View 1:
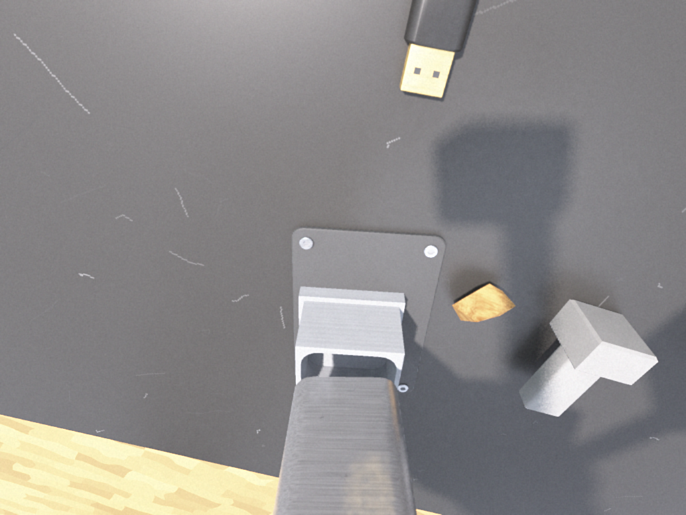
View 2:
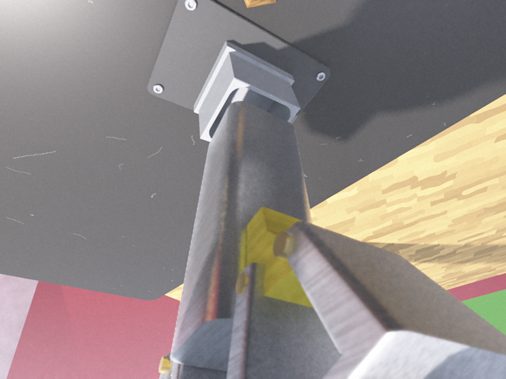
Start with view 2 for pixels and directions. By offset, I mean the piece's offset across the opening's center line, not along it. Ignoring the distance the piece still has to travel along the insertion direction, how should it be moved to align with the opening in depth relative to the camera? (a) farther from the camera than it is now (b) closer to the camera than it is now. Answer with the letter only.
a
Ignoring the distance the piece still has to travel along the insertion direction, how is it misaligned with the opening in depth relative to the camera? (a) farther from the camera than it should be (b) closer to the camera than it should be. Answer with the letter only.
b
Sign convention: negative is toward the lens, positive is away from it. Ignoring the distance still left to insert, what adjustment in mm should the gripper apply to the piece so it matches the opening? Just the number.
0.9
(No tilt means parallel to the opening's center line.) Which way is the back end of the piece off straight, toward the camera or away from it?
Toward the camera, by 8°.
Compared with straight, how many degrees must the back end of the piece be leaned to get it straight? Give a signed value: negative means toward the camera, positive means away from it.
+8°
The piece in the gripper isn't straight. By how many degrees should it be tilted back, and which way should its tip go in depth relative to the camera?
8°, tip toward the camera
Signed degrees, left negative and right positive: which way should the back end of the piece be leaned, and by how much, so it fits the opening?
+7°
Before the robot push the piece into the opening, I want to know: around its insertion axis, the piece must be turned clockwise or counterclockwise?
Clockwise
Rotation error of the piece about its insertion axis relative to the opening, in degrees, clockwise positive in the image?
-3
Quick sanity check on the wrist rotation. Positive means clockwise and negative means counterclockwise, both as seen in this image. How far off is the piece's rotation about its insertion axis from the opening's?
-3°
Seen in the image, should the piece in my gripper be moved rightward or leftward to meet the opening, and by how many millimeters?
Rightward, 1.2 mm
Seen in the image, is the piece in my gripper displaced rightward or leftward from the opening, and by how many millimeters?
Leftward, 1.2 mm
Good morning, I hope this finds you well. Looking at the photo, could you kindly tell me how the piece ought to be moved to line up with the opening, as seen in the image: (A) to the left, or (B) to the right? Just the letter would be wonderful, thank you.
B
